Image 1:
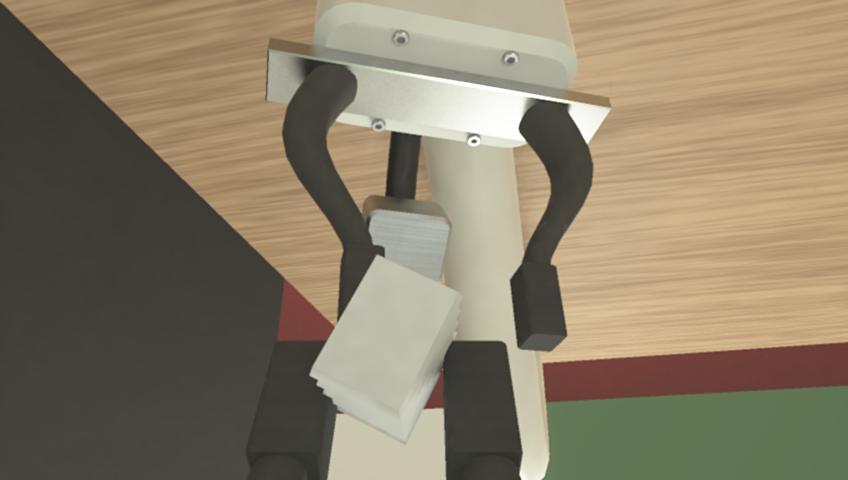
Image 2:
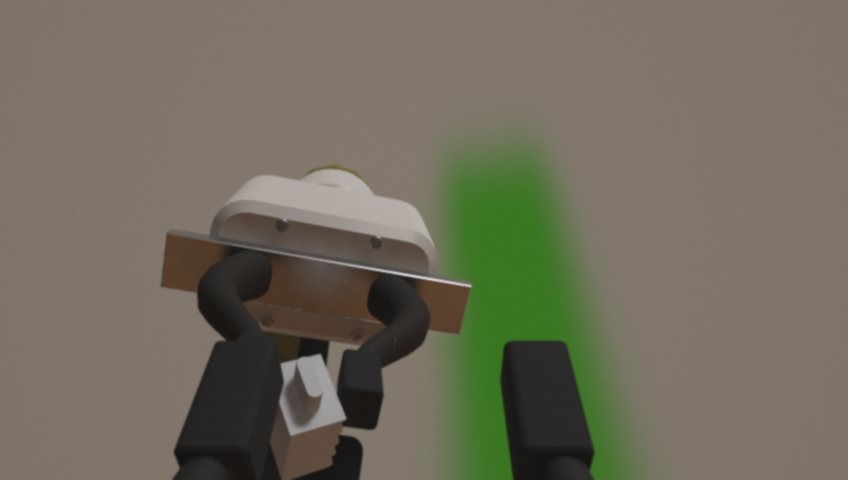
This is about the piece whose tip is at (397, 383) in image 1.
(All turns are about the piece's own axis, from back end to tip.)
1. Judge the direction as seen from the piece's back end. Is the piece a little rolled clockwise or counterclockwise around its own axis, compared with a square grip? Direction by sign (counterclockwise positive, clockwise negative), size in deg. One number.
-26

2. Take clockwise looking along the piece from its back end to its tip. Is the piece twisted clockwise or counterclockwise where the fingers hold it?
clockwise

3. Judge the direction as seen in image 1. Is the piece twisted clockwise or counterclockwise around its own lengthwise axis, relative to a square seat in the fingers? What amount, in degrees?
clockwise, 26°

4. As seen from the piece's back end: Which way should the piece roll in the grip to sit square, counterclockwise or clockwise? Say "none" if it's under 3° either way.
counterclockwise

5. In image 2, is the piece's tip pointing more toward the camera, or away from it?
toward
